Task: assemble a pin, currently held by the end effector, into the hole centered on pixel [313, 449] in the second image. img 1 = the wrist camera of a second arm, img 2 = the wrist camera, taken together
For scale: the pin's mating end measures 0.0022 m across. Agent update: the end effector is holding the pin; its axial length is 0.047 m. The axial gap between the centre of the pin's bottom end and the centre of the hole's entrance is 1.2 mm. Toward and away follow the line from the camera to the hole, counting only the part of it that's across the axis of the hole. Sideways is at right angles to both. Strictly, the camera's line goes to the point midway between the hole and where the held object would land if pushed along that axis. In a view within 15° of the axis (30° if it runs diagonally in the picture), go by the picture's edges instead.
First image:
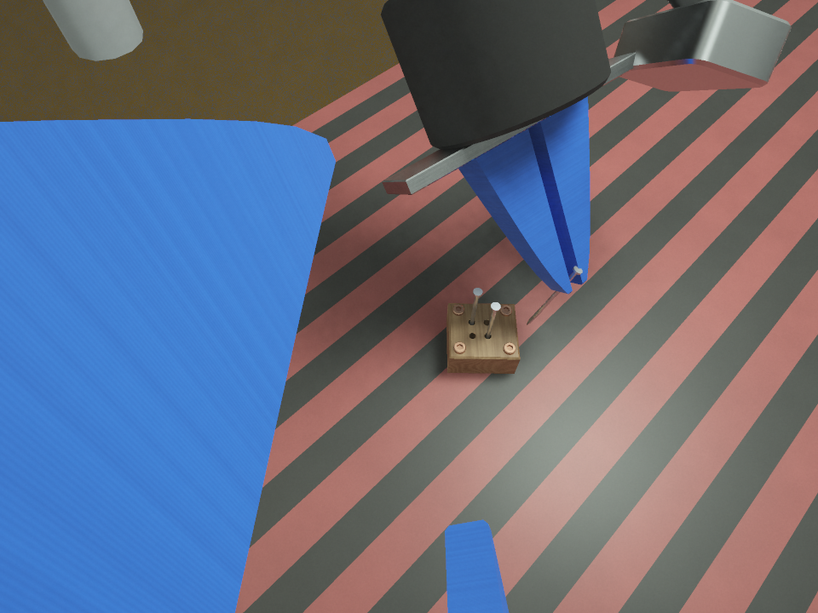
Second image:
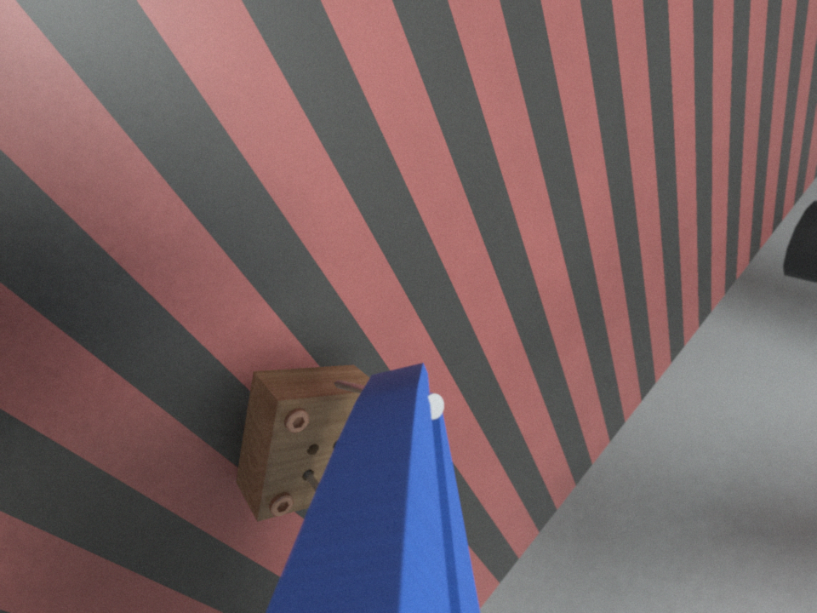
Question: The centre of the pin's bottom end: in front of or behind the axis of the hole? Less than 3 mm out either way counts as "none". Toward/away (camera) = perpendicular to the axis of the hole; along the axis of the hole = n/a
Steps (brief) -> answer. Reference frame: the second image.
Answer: The second image: tip at (334, 382), hole at (313, 449)
The first image: tip at (526, 324), hole at (487, 322)
Let g be the gap along the axis, d the offset away from the second image's camera, and s the offset to the right in the second image
s ≈ 16.4 mm
In the second image it looks -10.0 mm out along the axis: 0.7 g + 0.71 d - 0.06 s = -10.0
In the first image it looks 4.1 mm out along the axis: 0.5 g - 0.75 d - 0.42 s = 4.1
Solving: g = 1.2 mm, d = -13.9 mm
=> in front
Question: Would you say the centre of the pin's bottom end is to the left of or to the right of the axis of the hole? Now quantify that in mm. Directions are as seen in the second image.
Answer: right, 16.4 mm
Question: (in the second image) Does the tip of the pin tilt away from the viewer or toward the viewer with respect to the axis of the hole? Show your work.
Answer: Tip at (334, 382)
30 mm back along its center line: (388, 395)
If it were straight, that would be at (396, 440)
The difference has a component of 30.6 px toward the viewer
At about 3.03 px/mm, that's 30.6 / 3.03 = 10.1 mm
Its rear end leans asin(10.1 / 30) = 20° that way, so its tip points away from the viewer
=> away
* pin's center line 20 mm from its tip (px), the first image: (546, 303)
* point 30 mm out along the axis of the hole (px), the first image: (494, 293)
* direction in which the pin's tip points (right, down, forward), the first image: [-0.34, 0.58, 0.74]
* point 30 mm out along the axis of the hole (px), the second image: (369, 518)
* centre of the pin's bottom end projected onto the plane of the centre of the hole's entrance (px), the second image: (331, 381)
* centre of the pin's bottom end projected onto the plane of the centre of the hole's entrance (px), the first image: (526, 325)
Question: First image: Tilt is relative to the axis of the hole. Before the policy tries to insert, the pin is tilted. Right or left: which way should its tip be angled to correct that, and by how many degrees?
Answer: Right, 17 degrees
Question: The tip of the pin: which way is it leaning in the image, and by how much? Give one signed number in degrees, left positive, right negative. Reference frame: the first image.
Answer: 17°
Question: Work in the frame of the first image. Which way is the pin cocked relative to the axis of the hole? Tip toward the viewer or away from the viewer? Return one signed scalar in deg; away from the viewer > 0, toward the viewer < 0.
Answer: -14
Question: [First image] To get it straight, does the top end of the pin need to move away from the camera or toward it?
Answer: Toward
